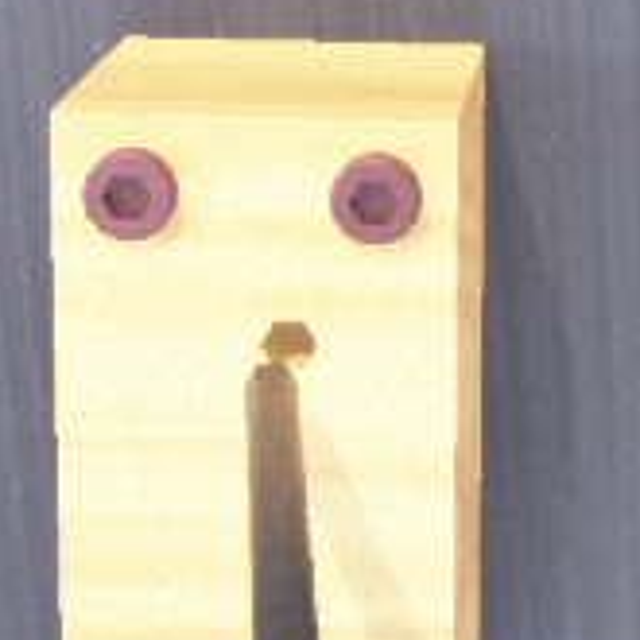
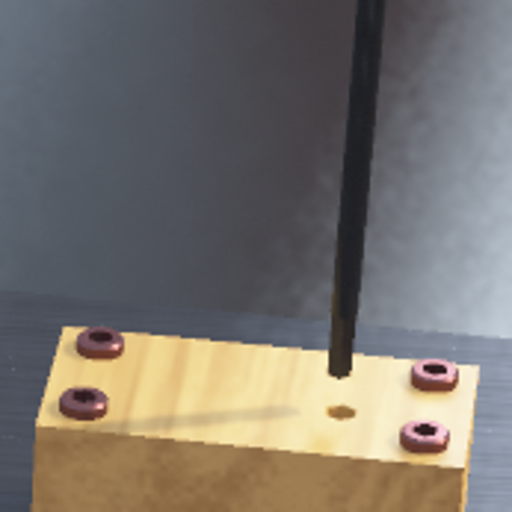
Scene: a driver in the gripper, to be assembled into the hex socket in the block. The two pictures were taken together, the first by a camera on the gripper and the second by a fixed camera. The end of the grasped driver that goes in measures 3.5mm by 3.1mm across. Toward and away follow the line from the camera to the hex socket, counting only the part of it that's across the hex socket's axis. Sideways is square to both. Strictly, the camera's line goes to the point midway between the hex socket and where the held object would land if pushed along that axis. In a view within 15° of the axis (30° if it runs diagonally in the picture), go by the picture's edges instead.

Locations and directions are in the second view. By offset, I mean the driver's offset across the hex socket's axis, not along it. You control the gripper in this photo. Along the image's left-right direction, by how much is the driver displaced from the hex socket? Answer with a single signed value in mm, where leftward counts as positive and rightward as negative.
+1 mm
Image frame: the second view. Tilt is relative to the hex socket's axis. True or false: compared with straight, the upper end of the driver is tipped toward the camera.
True
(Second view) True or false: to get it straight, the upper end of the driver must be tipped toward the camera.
False
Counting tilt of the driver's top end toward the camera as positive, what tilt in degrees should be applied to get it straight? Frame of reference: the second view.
-9.6°
